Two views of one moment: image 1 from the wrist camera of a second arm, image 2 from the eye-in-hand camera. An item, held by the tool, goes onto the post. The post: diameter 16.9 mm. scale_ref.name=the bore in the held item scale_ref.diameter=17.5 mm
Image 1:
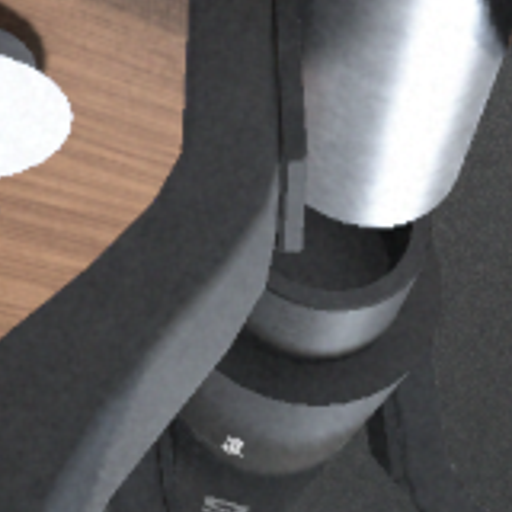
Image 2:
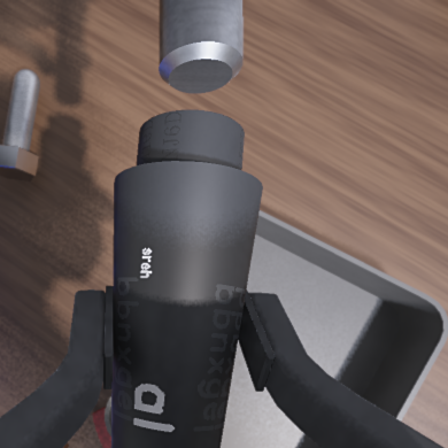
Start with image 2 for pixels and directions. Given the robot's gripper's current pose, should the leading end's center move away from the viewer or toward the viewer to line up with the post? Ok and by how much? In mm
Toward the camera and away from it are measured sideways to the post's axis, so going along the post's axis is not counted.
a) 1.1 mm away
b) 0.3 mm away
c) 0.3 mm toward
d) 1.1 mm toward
d

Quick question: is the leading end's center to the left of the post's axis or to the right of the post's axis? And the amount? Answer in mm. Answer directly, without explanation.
1.9 mm left

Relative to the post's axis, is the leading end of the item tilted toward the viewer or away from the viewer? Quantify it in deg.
1 degree away

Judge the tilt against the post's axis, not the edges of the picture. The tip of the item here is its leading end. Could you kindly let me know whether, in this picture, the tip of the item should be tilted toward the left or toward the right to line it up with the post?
The tip should be tilted toward the left.
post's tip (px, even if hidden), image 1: (361, 152)
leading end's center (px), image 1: (324, 207)
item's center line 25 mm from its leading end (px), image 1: (280, 324)
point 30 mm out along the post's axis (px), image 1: (321, 304)
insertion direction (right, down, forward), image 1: [0.06, -0.66, -0.75]
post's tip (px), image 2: (200, 77)
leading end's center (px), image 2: (190, 134)
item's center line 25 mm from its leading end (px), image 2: (180, 254)
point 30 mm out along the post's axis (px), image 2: (200, 221)
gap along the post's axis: 11.5 mm
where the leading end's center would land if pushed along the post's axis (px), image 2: (190, 81)
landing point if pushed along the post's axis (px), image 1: (339, 142)
